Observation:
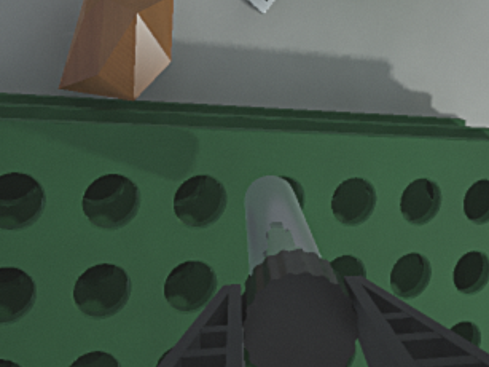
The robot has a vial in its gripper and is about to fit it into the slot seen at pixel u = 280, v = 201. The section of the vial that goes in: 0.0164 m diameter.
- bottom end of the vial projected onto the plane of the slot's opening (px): (250, 183)
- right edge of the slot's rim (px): (303, 198)

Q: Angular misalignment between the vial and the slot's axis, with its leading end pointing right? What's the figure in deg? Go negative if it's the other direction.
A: 18.7

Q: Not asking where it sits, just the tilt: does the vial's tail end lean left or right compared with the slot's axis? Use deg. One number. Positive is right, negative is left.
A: -18.7
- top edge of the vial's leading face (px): (269, 177)
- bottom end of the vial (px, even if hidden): (269, 200)
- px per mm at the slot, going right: 2.6
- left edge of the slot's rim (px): (256, 204)
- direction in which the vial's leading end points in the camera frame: [-0.05, -0.01, 1.00]

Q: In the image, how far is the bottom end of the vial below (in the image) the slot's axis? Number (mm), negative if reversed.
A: -8

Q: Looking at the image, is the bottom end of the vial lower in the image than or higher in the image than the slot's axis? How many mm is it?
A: higher, 8 mm

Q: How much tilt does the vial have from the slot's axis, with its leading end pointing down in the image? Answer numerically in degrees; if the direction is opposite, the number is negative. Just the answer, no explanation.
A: 6.6

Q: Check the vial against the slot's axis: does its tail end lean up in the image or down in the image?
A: up
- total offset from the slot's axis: 14 mm
